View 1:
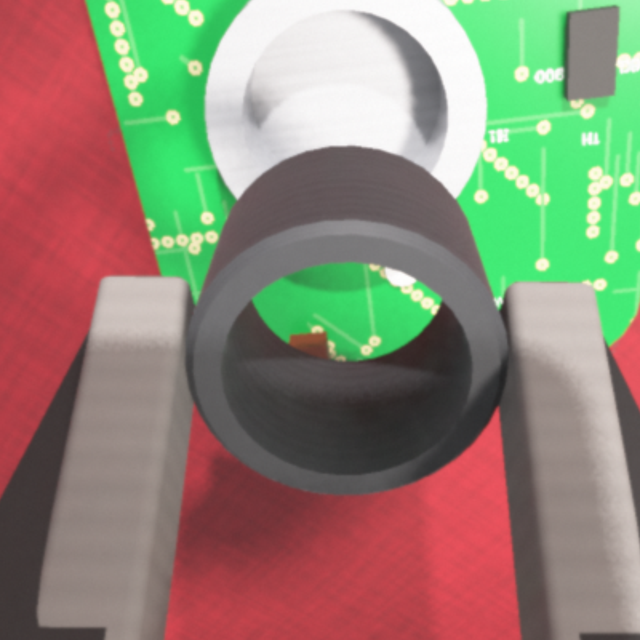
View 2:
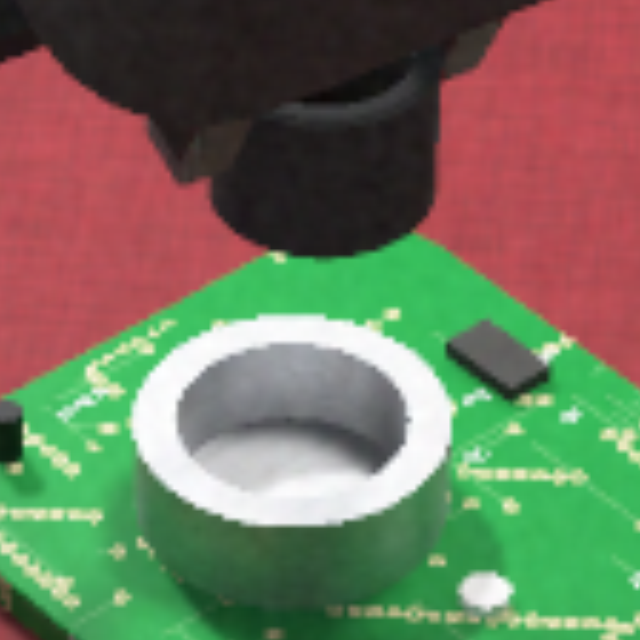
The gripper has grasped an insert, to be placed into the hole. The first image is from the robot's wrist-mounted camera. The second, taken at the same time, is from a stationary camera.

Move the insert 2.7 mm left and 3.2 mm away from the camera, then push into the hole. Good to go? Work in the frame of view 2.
Yes. It's already straight, so go ahead.
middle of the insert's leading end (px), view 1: [347, 275]
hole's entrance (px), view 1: [345, 122]
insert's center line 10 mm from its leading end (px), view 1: [347, 330]
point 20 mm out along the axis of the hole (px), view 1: [344, 176]
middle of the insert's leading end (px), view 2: [322, 186]
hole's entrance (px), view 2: [292, 418]
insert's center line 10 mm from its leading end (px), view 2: [323, 107]
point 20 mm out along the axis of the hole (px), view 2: [294, 273]
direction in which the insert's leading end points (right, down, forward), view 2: [0.03, 0.70, 0.71]
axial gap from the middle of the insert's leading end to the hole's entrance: 34.1 mm
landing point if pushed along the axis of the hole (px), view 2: [317, 439]
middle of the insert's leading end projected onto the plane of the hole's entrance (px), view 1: [348, 156]

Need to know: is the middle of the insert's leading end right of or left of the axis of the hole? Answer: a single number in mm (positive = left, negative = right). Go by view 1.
-0.5

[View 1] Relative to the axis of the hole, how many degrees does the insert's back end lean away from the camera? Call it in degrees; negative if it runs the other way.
0
